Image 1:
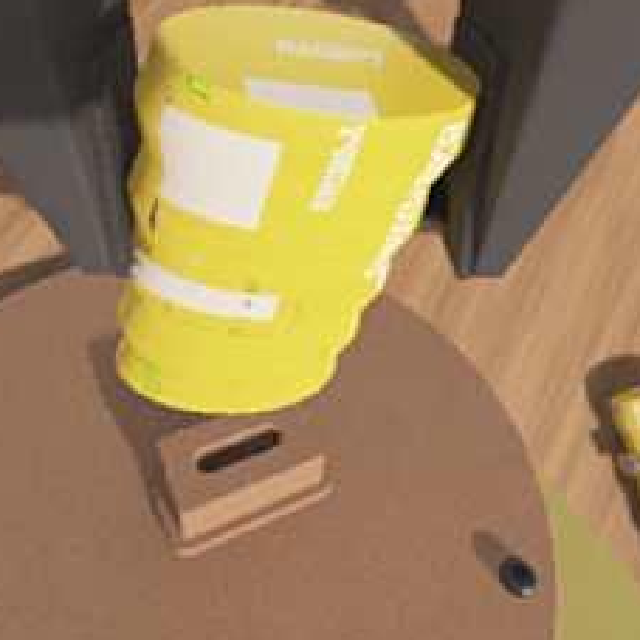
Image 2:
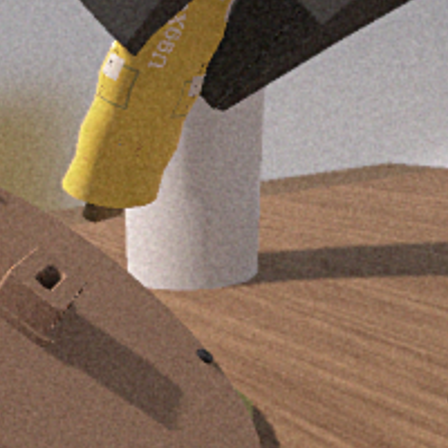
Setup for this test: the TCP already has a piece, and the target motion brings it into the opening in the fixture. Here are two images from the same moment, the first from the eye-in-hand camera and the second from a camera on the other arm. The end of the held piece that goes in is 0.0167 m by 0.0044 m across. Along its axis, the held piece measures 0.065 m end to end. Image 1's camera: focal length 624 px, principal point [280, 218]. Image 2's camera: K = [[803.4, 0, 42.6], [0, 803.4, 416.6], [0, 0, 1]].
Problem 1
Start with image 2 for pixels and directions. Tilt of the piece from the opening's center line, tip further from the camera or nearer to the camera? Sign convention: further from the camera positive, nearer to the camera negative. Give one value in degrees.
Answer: 4
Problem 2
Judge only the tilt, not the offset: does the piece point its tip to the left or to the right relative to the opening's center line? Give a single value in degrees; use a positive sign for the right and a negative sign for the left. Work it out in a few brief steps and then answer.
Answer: Tip at [102, 215]
30 mm back along its center line: [147, 94]
If it were straight, that would be at [178, 109]
The difference has a component of 34.0 px to the left
At about 4.4 px/mm, that's 34.0 / 4.4 = 7.7 mm
Its rear end leans asin(7.7 / 30) = 15° that way, so its tip points to the right
Answer: 15
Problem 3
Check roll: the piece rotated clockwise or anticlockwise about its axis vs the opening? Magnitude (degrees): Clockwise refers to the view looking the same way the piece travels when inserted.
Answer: Clockwise, 16°
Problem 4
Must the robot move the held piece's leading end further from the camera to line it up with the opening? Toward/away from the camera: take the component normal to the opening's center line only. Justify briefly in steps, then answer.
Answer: Image 2: tip at [102, 215], opening at [50, 276]
Image 1: tip at [222, 378], opening at [239, 447]
Let g be the gap along the axis, d the offset away from image 2's camera, and s the offset to the right in image 2
s ≈ 1.4 mm
In image 2 it looks 19.5 mm out along the axis: 0.94 g + 0.34 d = 19.5
In image 1 it looks -2.9 mm across the axis (right is positive): -0.9 d - 0.43 s = -2.9
Solving: g = 19.8 mm, d = 2.6 mm
Answer: No
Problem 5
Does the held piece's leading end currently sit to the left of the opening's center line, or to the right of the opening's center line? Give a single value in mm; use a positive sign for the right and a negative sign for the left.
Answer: 1.4
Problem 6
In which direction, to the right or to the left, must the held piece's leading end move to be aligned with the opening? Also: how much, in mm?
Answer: Left, 1.4 mm
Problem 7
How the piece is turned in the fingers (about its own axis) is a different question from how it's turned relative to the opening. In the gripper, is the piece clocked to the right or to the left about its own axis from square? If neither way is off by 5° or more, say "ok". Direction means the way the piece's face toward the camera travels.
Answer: Right
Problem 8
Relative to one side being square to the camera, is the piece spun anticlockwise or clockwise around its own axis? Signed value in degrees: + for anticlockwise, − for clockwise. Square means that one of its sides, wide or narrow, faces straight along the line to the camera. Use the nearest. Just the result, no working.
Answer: -24
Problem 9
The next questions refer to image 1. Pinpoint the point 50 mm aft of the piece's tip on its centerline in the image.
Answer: [290, 168]
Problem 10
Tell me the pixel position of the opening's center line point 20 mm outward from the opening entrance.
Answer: [239, 378]
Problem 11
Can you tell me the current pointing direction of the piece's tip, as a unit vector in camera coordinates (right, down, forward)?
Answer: [-0.22, 0.66, 0.71]
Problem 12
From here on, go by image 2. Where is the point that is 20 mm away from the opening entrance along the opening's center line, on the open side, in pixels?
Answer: [96, 213]
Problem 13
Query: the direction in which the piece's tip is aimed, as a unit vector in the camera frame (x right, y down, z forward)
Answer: [-0.30, 0.78, 0.54]
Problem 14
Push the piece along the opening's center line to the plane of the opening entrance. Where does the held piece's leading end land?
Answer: [57, 277]
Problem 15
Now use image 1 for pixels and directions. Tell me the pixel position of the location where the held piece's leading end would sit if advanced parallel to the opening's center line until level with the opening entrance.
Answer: [224, 447]
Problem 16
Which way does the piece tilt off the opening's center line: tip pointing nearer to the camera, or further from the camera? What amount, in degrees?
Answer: Further, 12°
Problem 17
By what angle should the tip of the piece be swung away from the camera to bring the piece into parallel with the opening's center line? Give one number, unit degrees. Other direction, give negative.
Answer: -12
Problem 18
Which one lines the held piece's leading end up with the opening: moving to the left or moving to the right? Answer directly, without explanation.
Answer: Right
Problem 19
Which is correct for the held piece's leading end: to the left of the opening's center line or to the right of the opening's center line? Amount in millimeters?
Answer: Left, 2.9 mm
